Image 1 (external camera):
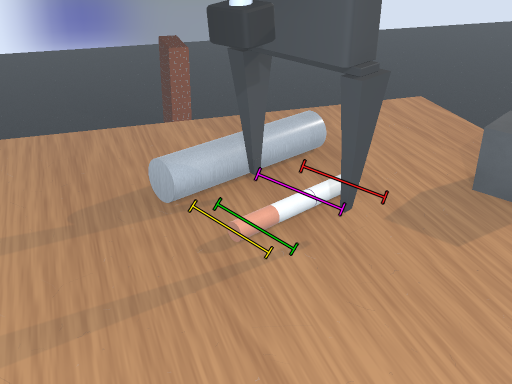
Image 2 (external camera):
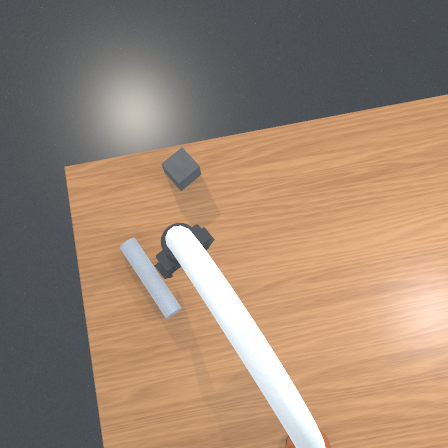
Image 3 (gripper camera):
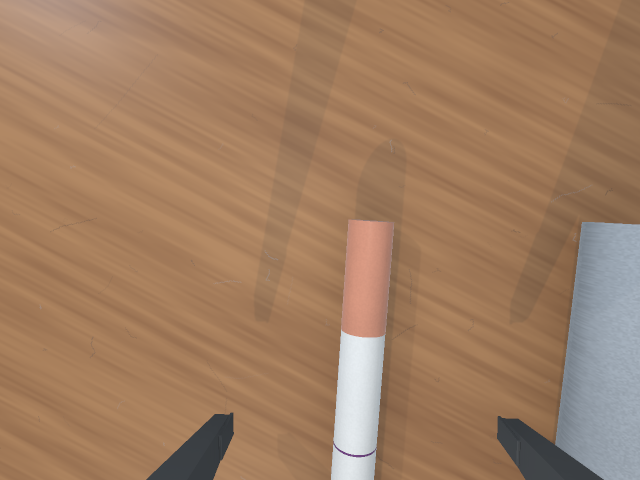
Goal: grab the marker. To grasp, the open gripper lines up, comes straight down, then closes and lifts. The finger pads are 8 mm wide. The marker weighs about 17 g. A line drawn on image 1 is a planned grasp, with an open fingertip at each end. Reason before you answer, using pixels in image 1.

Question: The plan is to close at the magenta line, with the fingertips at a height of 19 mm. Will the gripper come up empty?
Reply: Open fingertips: (257, 174) and (342, 209)
Way in: clear.
Between the pads: nothing. They close 3 mm short of it.
Answer: Yes.
